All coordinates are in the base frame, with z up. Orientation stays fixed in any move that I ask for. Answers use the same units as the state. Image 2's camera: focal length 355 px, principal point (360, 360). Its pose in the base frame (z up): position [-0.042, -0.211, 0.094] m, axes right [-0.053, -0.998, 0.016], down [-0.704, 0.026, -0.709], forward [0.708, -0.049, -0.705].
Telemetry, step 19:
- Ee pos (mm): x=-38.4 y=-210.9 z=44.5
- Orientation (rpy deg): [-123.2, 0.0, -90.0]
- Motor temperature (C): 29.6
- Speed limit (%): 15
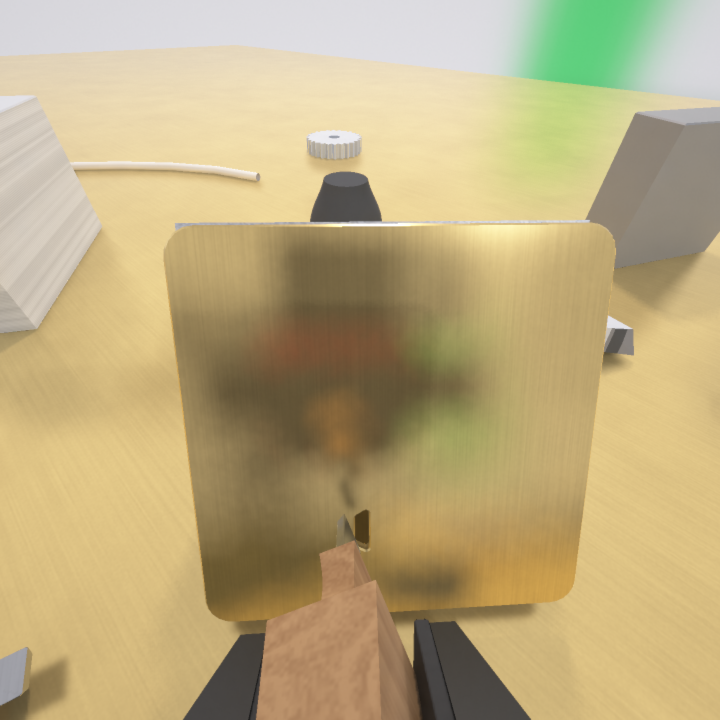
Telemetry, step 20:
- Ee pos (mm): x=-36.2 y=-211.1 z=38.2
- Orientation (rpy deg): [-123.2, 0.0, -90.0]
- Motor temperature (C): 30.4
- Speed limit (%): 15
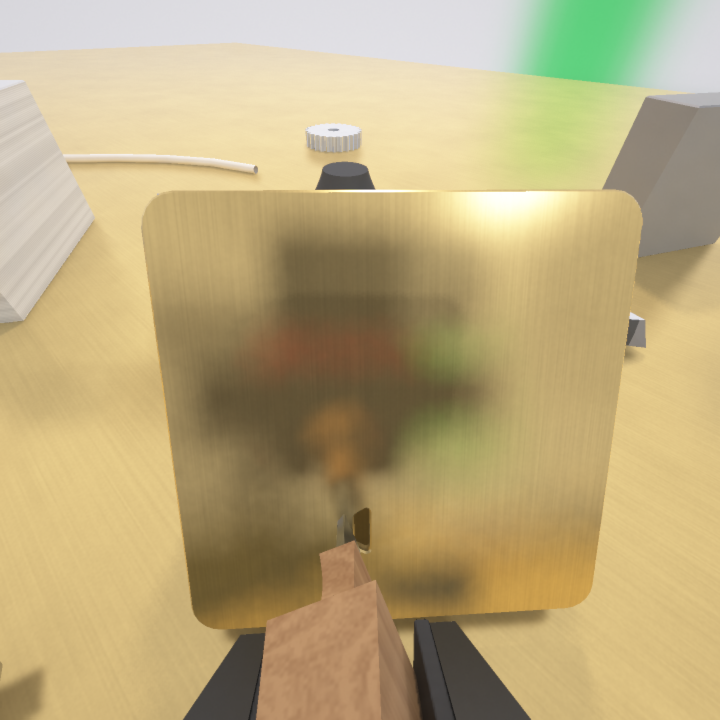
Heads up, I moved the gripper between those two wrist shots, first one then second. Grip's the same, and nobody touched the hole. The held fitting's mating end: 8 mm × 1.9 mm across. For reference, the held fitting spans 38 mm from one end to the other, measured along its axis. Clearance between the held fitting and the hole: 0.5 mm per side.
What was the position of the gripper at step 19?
x=-38.4 y=-210.9 z=44.5

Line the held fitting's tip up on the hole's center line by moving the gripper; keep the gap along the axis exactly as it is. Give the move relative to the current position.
x=-0.1 y=-2.6 z=-0.1

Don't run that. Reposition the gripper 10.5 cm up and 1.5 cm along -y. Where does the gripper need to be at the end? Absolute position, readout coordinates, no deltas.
x=-36.2 y=-226.1 z=143.2
